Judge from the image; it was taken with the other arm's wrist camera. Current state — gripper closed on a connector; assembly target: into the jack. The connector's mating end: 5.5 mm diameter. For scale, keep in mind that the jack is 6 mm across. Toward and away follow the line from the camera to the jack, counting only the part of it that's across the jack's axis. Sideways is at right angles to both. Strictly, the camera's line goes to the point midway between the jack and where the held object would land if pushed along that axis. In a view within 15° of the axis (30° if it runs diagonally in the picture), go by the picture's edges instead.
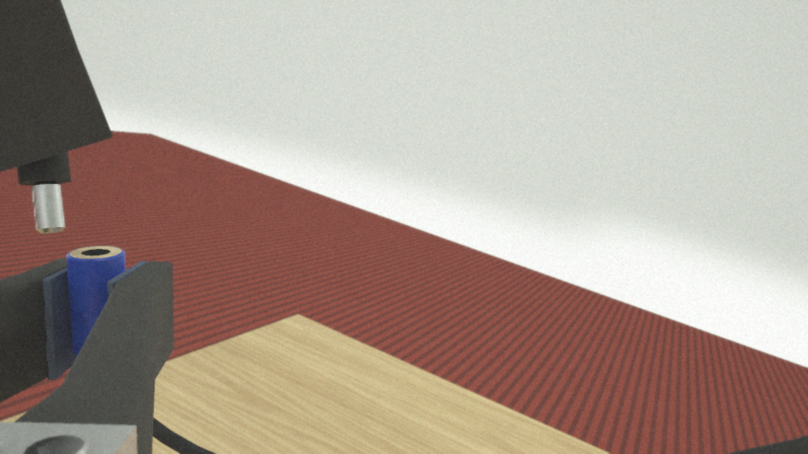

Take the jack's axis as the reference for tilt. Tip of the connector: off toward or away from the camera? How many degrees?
Toward, 17.1°

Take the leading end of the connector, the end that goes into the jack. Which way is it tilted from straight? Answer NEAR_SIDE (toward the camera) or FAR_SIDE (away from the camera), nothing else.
NEAR_SIDE

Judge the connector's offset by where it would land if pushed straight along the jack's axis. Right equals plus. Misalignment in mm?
-8.5 mm

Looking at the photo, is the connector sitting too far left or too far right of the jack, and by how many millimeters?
Too far left, 8.5 mm

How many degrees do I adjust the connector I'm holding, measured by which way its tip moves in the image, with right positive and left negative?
-2.4°
